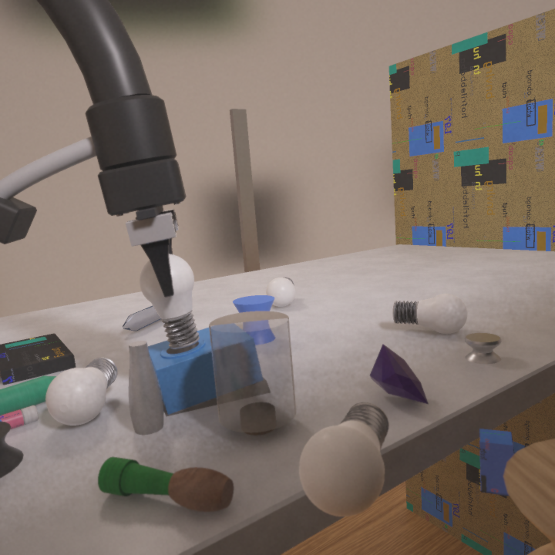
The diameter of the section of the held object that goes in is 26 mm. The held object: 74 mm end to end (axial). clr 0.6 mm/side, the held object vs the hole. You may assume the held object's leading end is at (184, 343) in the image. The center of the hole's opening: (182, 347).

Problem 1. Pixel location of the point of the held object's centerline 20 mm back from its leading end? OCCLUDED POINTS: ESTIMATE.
(178, 320)
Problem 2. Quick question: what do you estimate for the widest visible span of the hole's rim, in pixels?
34
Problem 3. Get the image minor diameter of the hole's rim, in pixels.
10
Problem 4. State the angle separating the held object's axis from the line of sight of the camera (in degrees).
73.3
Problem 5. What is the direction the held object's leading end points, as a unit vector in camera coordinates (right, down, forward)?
[0.22, 0.95, 0.21]
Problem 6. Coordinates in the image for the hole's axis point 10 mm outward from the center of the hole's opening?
(179, 335)
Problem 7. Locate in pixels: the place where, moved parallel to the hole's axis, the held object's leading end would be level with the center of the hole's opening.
(185, 346)
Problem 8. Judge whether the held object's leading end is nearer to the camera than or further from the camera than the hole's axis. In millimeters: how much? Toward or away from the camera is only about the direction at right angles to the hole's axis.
Unclear from this view: somewhere between 7.0 mm nearer and 5.0 mm further. A closer look or another angle would help.
